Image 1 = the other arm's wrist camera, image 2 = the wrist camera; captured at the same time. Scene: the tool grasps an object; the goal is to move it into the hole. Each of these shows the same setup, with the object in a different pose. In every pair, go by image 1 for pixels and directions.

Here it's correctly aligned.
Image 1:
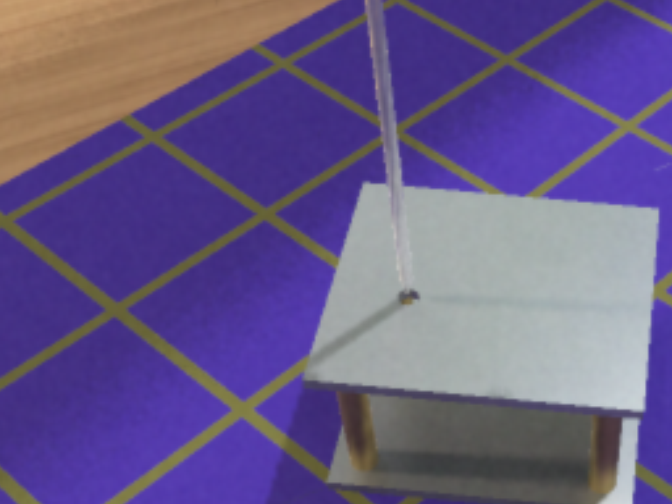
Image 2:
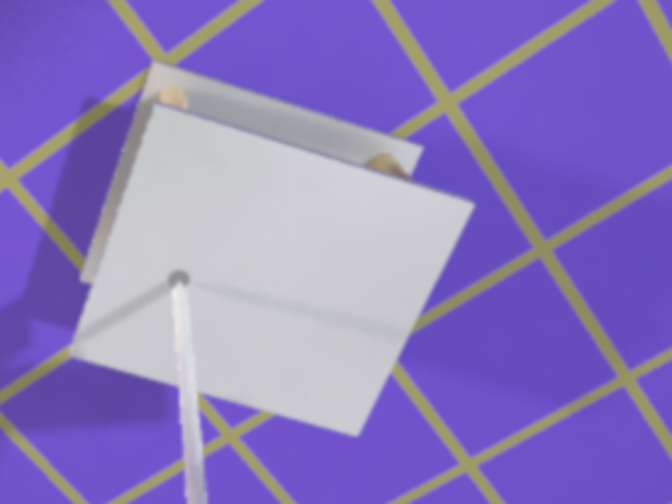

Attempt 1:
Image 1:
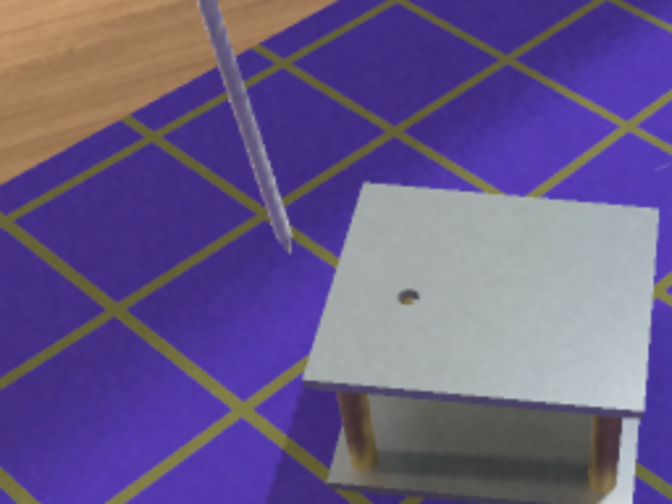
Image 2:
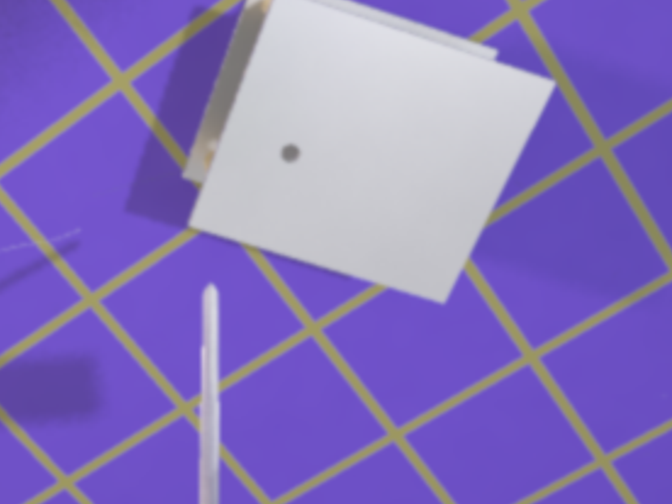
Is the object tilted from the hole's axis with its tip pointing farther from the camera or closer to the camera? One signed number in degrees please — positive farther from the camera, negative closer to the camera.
0.7
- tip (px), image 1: (289, 252)
